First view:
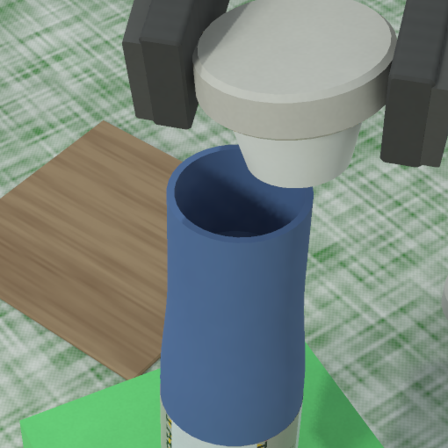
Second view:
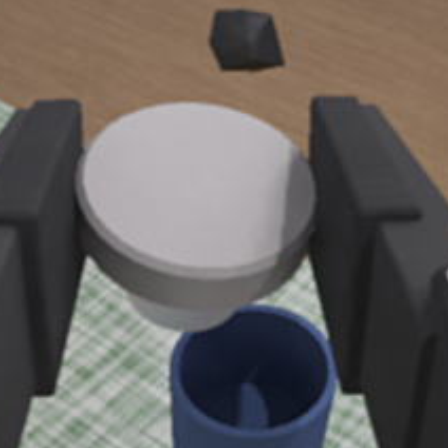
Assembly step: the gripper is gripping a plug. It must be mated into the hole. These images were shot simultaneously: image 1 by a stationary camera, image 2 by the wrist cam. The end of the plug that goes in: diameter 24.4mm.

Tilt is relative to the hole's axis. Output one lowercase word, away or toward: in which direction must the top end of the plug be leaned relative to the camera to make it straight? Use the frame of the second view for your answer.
away
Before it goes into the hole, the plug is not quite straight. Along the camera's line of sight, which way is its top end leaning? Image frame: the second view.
Toward the camera
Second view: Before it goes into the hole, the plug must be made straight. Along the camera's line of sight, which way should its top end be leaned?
Away from the camera
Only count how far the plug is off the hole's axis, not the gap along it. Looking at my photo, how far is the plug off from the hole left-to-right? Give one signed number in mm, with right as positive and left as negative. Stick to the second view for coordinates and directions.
-12 mm
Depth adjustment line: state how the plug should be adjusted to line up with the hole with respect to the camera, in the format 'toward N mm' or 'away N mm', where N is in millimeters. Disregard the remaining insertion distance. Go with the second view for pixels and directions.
toward 5 mm
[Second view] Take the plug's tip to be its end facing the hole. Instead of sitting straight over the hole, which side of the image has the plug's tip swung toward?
Left
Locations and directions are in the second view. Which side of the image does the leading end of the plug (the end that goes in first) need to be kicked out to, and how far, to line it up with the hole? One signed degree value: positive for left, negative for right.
-7°
